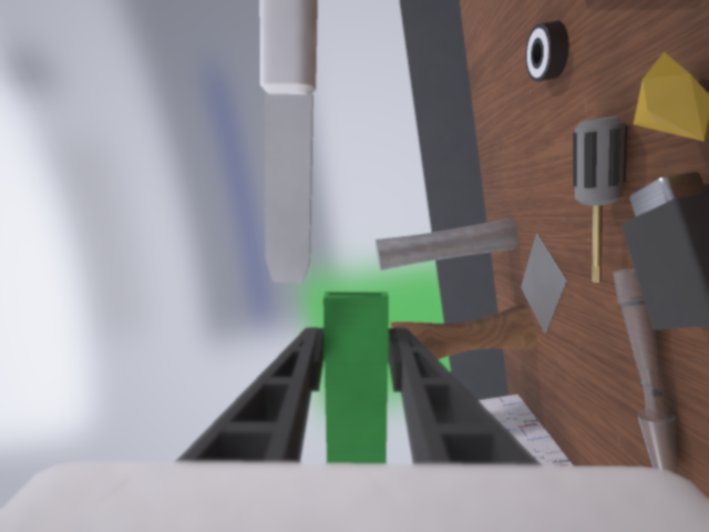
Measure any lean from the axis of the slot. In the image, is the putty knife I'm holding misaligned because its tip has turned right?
No
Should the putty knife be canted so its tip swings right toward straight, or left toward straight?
Right
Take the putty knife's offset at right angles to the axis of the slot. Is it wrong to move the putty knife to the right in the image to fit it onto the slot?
No
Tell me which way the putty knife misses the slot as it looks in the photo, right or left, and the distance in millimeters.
Left, 22.4 millimeters
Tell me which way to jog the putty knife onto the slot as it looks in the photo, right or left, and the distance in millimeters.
Right, 22.4 millimeters
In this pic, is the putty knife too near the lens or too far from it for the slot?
Too far
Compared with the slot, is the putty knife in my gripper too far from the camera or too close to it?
It's too far from the camera.
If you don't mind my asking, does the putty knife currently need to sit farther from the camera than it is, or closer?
closer
